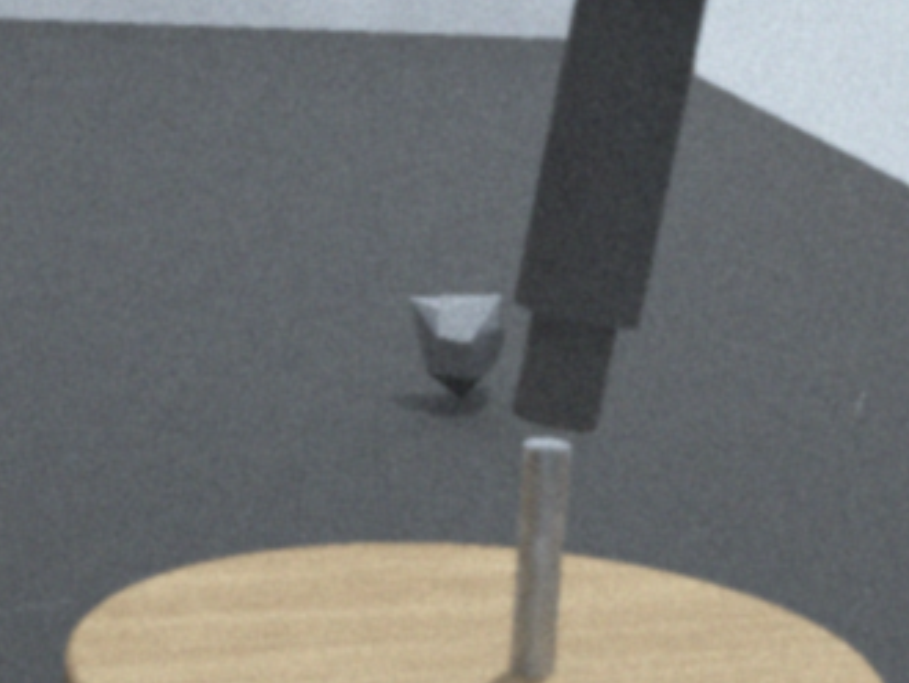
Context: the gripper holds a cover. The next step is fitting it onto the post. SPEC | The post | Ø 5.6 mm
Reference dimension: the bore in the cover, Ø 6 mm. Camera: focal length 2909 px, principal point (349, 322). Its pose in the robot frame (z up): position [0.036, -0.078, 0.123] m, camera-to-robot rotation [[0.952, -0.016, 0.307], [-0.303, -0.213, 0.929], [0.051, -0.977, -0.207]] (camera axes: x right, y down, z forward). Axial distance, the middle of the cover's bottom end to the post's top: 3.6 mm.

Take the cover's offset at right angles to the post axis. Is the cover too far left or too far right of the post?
right
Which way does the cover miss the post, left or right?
right
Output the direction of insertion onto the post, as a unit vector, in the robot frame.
[0.00, 0.00, -1.00]
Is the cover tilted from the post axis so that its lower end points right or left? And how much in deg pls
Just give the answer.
Left, 8°
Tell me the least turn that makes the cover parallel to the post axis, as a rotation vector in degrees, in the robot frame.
[1, -9, 0]
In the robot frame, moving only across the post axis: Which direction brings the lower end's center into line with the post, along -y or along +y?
+y
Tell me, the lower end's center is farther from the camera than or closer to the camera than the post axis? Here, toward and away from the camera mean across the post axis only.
Closer
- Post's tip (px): (547, 444)
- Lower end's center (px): (553, 421)
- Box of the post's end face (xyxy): [524, 439, 570, 450]
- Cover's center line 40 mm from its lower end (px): (622, 90)
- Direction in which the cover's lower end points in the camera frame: [-0.19, 0.97, 0.13]
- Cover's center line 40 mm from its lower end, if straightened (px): (576, 86)
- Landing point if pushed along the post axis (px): (551, 451)
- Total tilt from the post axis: 9°
